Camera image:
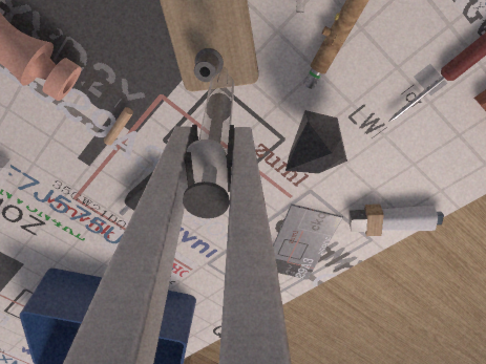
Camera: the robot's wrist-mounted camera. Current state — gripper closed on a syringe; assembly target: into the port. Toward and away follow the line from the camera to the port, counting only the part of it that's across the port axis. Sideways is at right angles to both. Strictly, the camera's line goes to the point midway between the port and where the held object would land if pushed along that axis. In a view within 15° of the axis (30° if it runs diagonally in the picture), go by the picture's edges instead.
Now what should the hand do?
Swing the syringe's back end 5° to the left, pivoting on its tip. Shift the syringe 8.9 mm to the left and 5.3 mm away from the viewer. Then push it straight in.
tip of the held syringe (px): [224, 71]
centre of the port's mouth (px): [204, 71]
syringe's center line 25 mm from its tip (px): [220, 94]
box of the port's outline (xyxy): [199, 66, 210, 77]
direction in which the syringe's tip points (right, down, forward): [0.02, -0.60, 0.80]
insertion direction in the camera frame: [0.08, -0.56, 0.82]
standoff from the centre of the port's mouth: 1.6 mm
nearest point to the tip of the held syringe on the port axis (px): [204, 73]
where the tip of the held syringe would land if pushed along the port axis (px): [224, 69]
